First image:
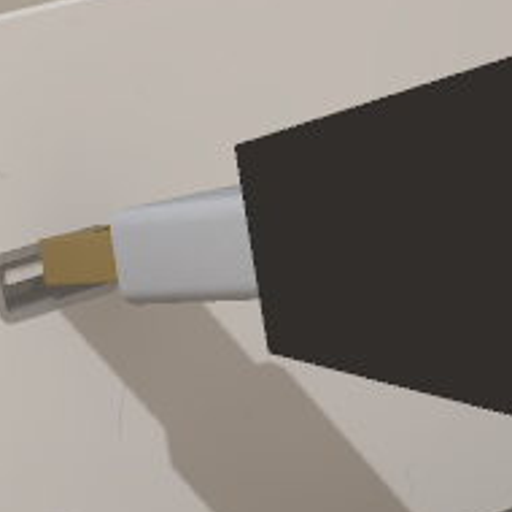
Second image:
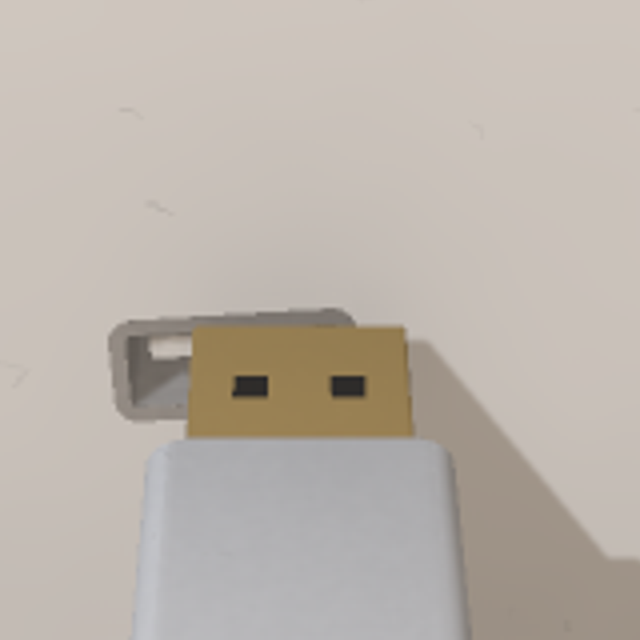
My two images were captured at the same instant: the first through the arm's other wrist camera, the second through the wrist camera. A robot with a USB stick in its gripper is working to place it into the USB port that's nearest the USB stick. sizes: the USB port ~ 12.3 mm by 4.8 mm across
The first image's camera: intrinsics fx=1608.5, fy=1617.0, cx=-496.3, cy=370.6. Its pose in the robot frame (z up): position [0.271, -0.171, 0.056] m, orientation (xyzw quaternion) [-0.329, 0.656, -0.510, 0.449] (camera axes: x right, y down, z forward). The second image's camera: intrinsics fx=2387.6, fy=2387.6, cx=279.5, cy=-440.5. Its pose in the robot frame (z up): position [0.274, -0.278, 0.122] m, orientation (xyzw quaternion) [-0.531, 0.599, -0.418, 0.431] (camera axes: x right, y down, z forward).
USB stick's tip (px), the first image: x=92, y=252
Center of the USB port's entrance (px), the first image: x=54, y=274
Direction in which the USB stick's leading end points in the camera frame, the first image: [-0.32, -0.01, 0.95]
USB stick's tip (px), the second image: x=299, y=357
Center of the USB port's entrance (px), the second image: x=234, y=365
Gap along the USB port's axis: 1.2 mm
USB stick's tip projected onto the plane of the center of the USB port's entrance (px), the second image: x=299, y=344
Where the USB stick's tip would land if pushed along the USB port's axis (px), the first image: x=83, y=253
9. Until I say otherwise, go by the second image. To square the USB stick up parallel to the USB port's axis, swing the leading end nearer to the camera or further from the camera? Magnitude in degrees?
1.2 degrees further
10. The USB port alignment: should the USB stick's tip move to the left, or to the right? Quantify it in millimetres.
3.7 mm left
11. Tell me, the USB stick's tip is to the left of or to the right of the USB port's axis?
Right
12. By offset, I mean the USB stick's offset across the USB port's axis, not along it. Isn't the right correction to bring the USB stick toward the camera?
No
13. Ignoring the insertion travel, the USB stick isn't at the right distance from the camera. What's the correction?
Move it farther from the camera.
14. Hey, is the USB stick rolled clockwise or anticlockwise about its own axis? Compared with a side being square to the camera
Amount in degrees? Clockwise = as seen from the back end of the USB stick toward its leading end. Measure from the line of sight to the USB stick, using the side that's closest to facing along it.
0.1 degrees anticlockwise
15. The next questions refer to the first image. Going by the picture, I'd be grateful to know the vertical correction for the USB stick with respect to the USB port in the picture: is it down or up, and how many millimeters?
Down, 1.7 mm
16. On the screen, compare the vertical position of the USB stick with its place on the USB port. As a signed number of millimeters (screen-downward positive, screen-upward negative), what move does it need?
+1.7 mm
